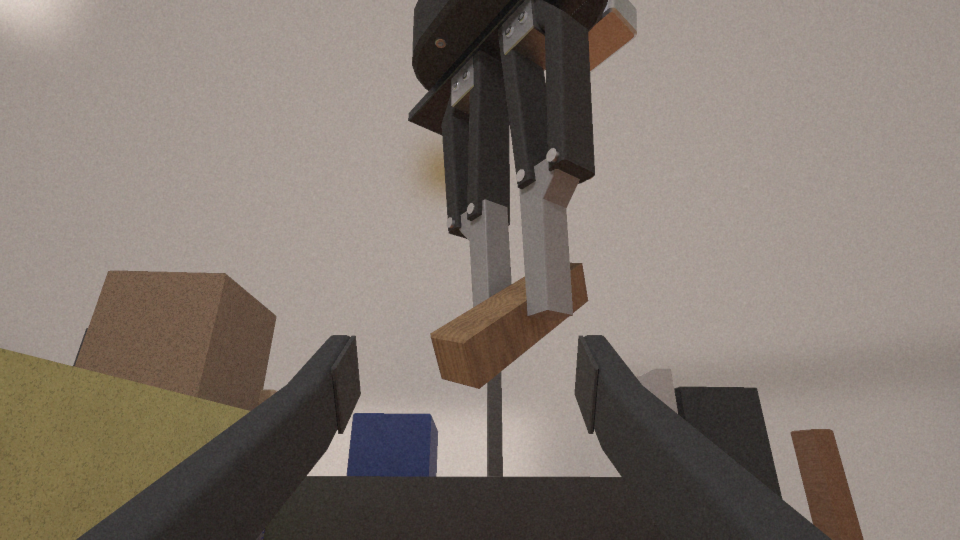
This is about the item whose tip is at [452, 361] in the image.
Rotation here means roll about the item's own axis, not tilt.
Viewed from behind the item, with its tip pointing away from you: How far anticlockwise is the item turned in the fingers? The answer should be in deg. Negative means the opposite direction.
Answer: 20

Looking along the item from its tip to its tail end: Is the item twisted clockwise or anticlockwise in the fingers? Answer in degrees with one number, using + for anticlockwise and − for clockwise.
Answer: -20

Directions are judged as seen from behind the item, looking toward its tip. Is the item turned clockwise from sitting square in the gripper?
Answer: no

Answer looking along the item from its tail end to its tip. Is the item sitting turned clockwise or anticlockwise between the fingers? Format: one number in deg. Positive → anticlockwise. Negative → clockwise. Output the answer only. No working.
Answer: 20
